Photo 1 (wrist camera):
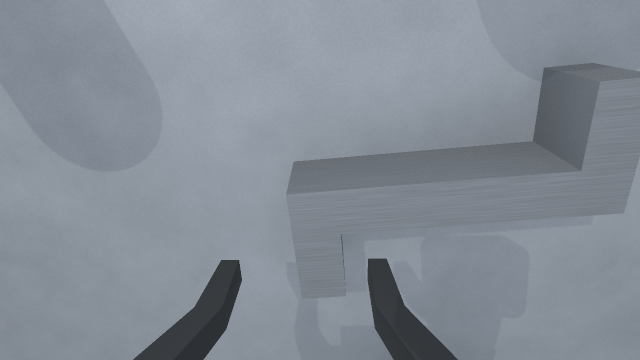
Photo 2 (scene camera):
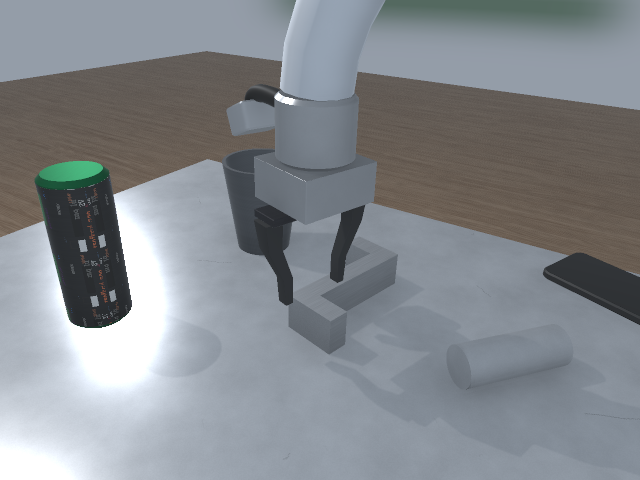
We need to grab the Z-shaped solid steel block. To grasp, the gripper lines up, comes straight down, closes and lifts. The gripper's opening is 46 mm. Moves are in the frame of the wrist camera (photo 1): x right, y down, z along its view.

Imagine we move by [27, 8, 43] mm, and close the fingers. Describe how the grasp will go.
A finger hits the Z-shaped solid steel block on the way in.
